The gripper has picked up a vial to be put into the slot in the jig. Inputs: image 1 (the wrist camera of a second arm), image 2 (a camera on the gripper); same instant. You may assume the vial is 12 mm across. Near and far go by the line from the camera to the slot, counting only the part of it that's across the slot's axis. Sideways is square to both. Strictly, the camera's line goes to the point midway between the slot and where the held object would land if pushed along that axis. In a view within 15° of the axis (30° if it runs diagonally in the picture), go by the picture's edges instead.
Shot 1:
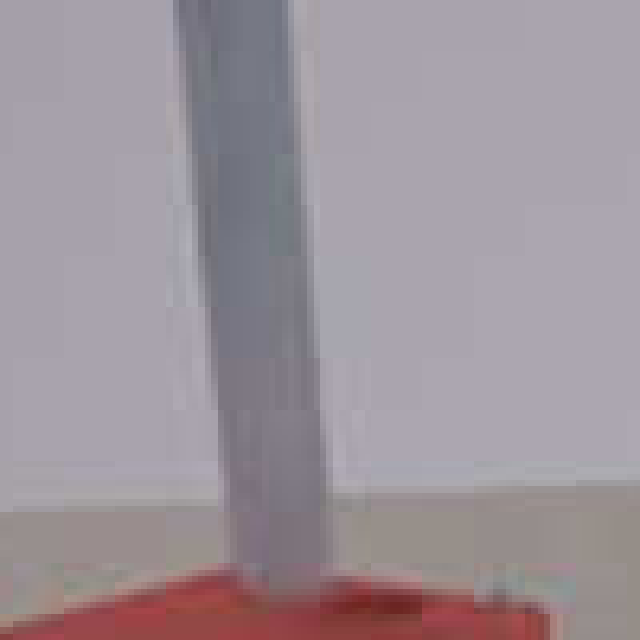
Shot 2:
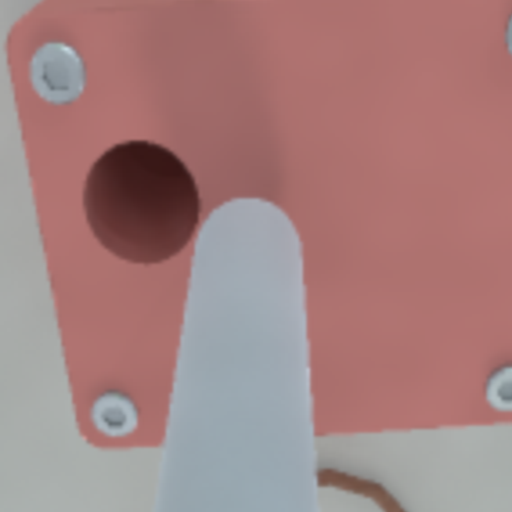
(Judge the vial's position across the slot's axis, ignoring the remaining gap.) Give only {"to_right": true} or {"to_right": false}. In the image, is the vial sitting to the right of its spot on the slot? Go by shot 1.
{"to_right": false}

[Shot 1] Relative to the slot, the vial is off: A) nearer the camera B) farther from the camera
A
